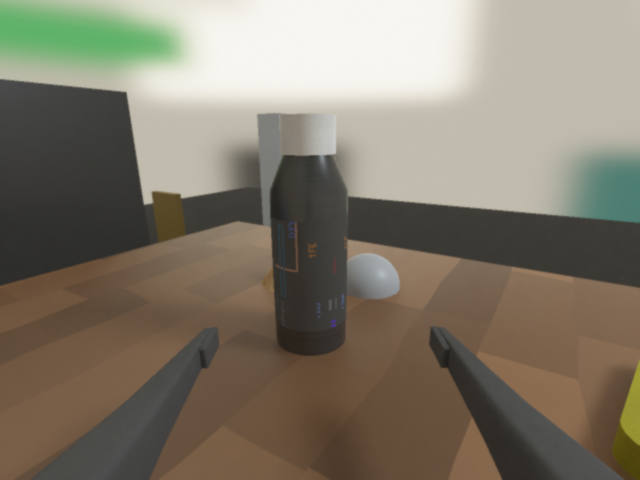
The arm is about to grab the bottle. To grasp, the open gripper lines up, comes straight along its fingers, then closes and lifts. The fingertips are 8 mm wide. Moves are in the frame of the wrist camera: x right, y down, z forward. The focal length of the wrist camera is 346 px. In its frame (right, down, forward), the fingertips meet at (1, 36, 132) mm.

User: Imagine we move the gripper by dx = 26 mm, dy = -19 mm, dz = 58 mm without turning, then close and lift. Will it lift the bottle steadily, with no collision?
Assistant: No.
